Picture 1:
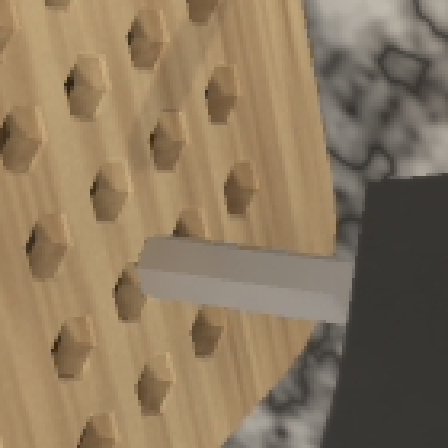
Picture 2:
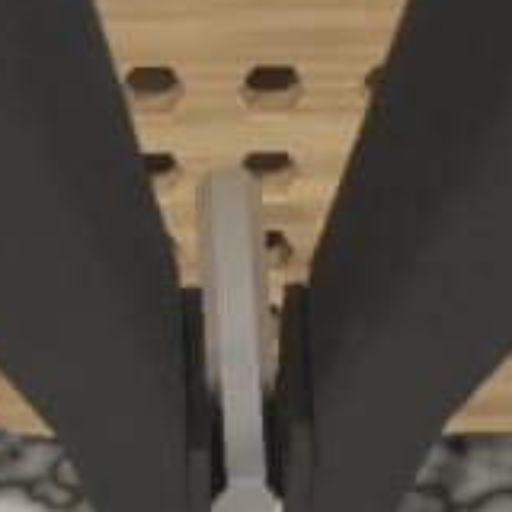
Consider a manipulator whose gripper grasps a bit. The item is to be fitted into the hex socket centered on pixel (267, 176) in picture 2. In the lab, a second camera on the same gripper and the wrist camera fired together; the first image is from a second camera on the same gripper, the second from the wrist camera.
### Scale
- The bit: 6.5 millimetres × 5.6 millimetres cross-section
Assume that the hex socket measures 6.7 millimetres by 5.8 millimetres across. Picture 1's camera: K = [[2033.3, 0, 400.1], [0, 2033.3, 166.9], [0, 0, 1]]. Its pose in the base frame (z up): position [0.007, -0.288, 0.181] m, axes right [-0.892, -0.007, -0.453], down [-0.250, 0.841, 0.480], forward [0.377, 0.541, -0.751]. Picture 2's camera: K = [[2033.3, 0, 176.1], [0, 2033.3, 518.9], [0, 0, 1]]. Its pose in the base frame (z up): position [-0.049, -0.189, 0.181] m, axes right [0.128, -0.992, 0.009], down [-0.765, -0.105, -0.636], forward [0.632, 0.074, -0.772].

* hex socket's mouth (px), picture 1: (112, 191)
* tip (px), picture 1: (151, 264)
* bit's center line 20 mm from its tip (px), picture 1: (337, 290)
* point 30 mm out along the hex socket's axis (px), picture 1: (382, 232)
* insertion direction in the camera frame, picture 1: [-0.88, -0.12, 0.46]
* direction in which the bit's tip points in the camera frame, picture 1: [-0.90, -0.10, 0.42]
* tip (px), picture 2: (227, 185)
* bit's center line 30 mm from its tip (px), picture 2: (242, 427)
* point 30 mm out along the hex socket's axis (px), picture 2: (285, 397)
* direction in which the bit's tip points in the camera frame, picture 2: [-0.03, -0.80, 0.60]
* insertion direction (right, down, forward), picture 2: [-0.03, -0.77, 0.64]
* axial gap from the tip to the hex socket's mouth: 6.8 mm
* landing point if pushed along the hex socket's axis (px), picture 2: (224, 139)
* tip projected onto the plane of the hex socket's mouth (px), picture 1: (93, 254)
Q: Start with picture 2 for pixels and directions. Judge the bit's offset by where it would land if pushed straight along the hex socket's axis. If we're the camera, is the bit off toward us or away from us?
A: toward us
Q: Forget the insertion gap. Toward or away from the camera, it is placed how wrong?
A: Too much toward the camera
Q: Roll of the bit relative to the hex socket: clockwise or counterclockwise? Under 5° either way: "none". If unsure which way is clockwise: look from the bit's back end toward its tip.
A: none
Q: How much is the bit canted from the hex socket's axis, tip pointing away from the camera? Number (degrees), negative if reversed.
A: -2
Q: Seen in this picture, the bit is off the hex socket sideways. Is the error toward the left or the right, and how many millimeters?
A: Toward the left, 3.9 mm
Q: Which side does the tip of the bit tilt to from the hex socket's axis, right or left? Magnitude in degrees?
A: 0°
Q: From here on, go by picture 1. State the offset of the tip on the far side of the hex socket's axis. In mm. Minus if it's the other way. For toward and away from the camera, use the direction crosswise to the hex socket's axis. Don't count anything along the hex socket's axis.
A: -1.4
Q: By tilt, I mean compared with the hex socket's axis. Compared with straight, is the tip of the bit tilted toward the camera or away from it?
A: The tip is tilted 2° toward the camera.
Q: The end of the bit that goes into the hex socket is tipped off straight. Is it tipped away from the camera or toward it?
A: toward
